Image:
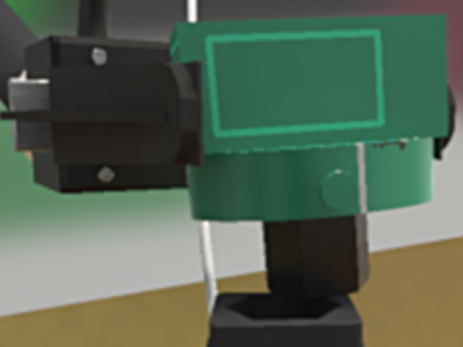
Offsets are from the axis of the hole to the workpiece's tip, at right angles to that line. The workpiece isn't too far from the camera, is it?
Yes, it is.
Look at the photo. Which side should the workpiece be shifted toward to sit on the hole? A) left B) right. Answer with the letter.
A
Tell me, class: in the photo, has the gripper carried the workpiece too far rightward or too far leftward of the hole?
It has carried it too far rightward.
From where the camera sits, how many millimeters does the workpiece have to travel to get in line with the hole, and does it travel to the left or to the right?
8.2 mm, to the left
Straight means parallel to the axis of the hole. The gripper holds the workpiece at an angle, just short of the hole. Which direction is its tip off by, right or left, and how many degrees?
Right, 3 degrees
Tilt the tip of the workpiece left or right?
Left
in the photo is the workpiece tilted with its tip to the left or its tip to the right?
right
